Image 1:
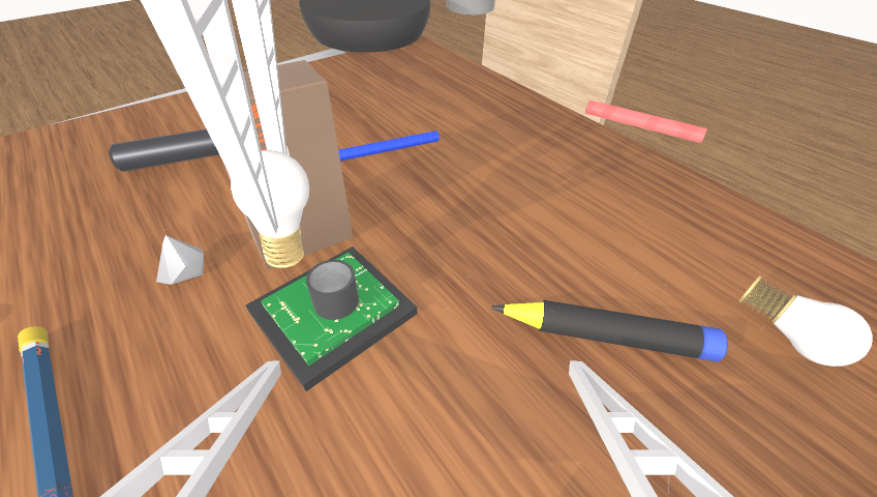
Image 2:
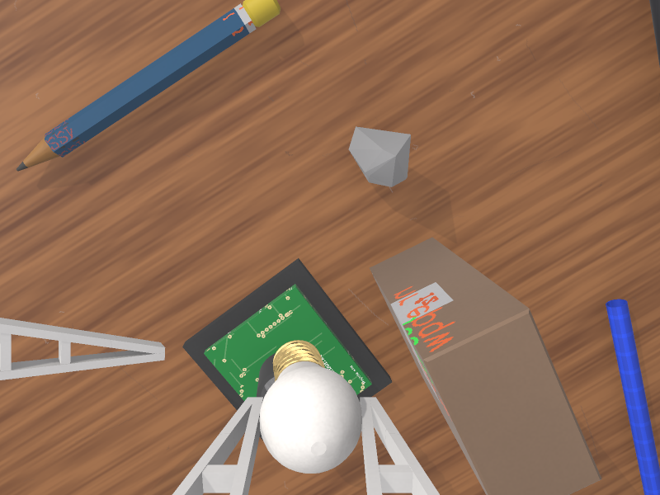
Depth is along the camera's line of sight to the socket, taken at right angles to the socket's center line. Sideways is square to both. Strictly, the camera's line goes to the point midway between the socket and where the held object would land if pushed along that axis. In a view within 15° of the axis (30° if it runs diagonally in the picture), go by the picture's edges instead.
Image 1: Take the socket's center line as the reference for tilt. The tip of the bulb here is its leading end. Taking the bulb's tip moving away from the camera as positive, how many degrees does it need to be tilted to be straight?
4°
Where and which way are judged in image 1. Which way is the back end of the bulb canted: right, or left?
It's canted right.
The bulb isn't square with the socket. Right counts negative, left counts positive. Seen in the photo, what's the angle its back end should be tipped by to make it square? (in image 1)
5°
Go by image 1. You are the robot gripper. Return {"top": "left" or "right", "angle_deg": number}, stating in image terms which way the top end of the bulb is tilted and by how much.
{"top": "right", "angle_deg": 5}
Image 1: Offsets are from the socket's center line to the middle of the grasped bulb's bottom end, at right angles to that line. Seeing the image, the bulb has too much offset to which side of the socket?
The left
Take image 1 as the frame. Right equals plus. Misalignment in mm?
-14 mm
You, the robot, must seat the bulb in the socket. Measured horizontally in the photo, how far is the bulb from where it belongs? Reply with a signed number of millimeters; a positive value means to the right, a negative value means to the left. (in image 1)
-14 mm
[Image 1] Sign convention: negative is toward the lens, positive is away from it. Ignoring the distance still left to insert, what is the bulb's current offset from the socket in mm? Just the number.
8
